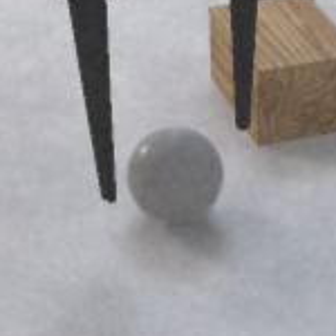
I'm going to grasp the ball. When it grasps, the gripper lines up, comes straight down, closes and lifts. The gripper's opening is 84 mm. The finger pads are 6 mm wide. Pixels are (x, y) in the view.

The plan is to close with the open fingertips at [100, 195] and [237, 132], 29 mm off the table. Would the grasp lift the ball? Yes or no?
Yes
